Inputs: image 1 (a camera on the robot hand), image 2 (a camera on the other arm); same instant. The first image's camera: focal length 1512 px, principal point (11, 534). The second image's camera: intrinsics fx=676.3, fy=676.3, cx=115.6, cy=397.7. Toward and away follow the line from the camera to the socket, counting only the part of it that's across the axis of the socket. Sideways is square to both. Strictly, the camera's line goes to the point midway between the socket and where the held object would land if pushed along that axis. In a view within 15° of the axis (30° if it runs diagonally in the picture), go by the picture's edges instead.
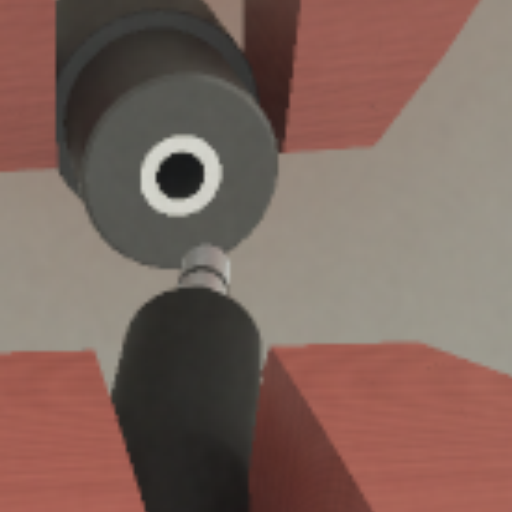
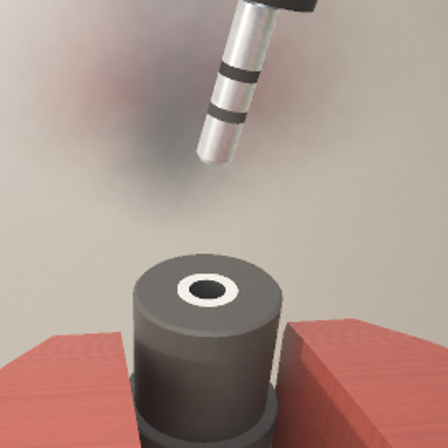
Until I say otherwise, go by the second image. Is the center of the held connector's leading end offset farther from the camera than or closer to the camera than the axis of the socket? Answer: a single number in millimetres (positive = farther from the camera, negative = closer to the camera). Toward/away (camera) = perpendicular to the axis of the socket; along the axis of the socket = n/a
2.3

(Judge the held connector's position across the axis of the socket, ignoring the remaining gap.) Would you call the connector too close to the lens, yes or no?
No
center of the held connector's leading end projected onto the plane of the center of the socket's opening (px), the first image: (178, 205)

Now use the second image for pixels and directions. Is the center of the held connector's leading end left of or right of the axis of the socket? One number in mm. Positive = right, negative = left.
-0.4

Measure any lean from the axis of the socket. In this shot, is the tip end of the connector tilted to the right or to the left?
It's tilted to the left.

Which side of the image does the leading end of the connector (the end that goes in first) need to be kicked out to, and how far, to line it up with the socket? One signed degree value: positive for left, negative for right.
-13°
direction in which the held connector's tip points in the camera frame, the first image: [0.17, -0.54, 0.82]
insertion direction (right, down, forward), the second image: [0.03, 0.75, 0.66]
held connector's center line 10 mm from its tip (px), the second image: (246, 48)
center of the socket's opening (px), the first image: (180, 175)
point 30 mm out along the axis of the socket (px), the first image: (255, 330)
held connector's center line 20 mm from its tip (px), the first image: (185, 394)

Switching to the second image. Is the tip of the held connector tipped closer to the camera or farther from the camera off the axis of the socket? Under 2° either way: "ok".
closer

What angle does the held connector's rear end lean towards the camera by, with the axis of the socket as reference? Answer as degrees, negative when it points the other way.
-4
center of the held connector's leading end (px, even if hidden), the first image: (206, 265)
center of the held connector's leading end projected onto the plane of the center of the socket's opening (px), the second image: (204, 277)
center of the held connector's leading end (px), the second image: (212, 161)
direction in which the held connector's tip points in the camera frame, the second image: [-0.20, 0.76, 0.62]
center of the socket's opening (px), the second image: (207, 289)

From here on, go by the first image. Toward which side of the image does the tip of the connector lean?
Right
